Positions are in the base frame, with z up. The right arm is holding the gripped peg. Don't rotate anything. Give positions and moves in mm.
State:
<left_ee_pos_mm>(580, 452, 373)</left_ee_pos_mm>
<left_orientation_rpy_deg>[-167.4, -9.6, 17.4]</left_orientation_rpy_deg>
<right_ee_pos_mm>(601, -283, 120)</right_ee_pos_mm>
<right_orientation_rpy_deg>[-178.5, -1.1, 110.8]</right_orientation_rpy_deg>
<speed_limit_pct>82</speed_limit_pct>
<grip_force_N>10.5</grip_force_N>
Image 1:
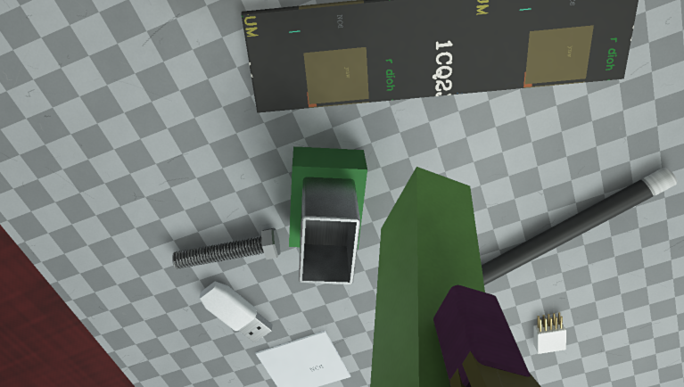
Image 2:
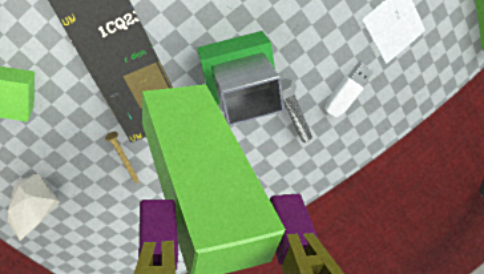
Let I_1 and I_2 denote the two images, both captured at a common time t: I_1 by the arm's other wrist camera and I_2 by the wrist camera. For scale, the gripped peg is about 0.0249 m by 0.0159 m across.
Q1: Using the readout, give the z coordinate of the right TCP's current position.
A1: 120 mm
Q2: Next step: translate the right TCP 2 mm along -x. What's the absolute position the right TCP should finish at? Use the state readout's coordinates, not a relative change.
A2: (599, -283, 120)
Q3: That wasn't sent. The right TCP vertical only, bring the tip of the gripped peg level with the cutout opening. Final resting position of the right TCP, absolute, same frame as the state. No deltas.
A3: (601, -283, 97)
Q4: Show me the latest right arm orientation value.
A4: [-178.5, -1.1, 110.8]
